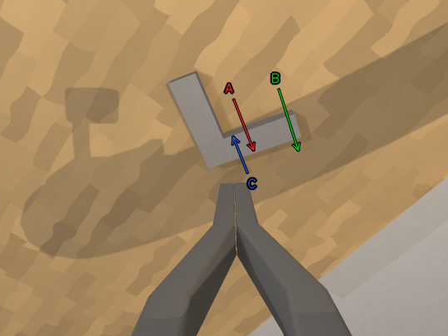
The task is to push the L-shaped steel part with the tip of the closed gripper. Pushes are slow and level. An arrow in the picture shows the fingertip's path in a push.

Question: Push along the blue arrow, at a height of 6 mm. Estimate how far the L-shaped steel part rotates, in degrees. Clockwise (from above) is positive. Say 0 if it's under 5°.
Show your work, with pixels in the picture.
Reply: The push goes from (247, 172) to (233, 137).
In the picture, it goes mostly up.
The center of mass is at (228, 127).
The push's line passes through the center of mass.
Pushing up, through the center of mass, slides it with almost no turn.
Answer: 0
